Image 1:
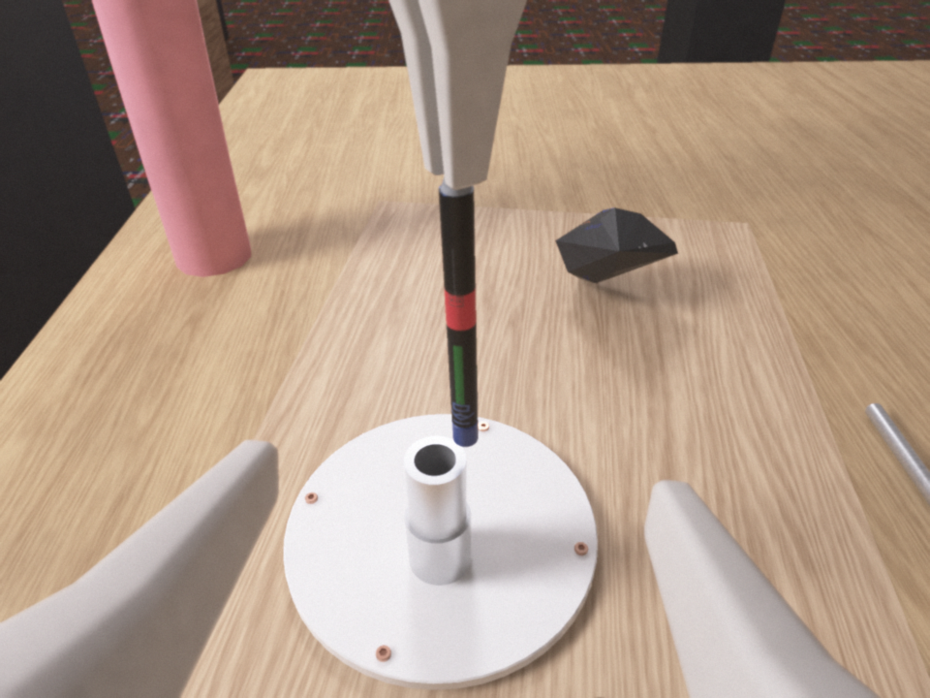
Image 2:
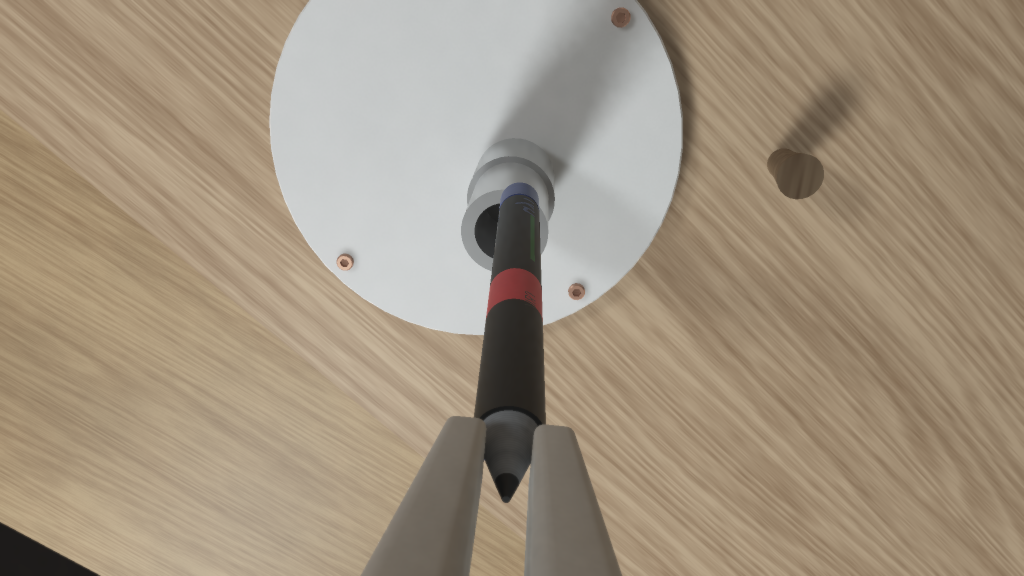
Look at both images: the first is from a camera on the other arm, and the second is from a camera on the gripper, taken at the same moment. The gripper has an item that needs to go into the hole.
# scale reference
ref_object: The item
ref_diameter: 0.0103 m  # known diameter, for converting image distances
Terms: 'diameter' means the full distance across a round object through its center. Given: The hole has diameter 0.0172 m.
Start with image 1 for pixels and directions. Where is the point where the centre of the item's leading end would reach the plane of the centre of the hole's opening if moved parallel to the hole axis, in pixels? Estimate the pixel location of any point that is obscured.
(465,453)

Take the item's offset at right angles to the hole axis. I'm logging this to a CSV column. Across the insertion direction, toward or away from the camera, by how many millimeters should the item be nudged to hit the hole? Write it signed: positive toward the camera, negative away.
2.7

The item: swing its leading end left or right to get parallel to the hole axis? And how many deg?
left, 1 deg

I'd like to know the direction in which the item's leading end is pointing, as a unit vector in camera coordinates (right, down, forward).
[0.03, 0.75, 0.66]

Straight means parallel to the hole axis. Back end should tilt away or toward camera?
away

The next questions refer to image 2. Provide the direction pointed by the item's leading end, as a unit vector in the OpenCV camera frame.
[0.03, -0.40, 0.92]

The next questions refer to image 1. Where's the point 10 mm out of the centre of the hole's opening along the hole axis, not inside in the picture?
(434,442)

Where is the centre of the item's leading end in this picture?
(465,438)

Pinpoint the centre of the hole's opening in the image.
(435,459)

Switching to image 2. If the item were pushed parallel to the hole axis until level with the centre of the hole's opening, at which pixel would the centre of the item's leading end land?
(521,192)

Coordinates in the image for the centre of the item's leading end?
(519,199)

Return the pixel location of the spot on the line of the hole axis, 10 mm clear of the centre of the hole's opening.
(502,243)

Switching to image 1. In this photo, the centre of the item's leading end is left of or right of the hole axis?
right

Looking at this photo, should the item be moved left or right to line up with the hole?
It should be moved left.

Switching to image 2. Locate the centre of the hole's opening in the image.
(504,232)

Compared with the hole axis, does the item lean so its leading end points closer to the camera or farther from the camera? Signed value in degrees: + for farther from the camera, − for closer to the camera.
-2

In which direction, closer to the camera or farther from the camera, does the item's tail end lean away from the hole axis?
farther
